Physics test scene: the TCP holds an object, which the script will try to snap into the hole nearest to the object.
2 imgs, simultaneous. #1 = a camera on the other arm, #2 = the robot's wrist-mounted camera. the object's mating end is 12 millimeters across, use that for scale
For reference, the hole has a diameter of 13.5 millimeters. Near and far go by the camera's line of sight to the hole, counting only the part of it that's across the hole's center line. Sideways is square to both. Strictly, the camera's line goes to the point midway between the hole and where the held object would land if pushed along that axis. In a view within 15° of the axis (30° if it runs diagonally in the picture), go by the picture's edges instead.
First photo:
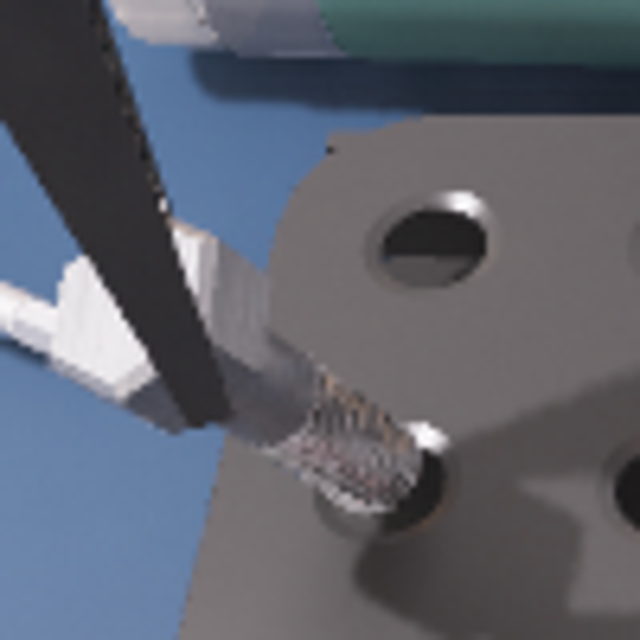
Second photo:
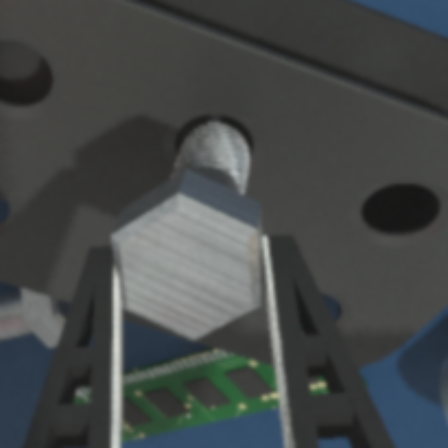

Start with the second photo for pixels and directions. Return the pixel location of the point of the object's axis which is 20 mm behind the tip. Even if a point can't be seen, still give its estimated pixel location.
[203, 202]

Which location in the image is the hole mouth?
[213, 148]

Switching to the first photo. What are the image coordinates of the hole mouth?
[387, 482]

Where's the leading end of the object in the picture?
[380, 470]

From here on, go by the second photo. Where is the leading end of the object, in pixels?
[215, 155]

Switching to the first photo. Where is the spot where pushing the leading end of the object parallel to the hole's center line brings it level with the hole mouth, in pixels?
[384, 480]

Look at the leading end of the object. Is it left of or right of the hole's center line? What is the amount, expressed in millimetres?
0.2 mm left

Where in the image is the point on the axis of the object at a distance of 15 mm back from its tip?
[301, 416]

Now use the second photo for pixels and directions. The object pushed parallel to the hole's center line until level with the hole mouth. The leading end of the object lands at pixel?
[215, 147]

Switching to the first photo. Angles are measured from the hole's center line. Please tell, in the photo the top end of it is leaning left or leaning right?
left

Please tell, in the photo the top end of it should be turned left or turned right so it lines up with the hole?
right

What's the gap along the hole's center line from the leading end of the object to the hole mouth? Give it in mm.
2.1 mm

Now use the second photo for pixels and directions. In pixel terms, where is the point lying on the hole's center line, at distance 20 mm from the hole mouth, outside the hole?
[205, 231]

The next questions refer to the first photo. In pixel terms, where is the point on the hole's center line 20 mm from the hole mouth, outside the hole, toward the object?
[340, 379]

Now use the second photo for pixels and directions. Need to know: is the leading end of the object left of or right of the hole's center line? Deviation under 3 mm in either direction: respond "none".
none

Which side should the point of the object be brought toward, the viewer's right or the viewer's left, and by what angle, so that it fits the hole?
The viewer's left, 3°

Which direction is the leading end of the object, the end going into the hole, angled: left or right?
right
